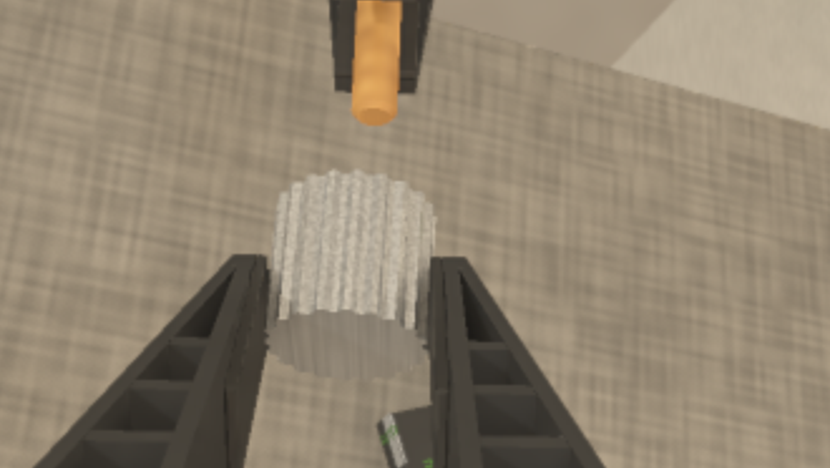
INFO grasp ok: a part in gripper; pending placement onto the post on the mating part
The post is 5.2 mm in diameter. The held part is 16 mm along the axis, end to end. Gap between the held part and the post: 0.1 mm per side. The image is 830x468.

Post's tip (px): (374, 117)
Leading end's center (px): (356, 212)
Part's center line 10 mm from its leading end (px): (349, 293)
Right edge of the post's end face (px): (391, 118)
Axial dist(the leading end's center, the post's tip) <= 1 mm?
No
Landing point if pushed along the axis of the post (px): (360, 117)
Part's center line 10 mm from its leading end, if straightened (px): (352, 295)
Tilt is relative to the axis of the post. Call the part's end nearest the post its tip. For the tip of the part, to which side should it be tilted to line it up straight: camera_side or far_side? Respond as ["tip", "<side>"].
["tip", "camera_side"]
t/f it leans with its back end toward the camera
true
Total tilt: 3.3°
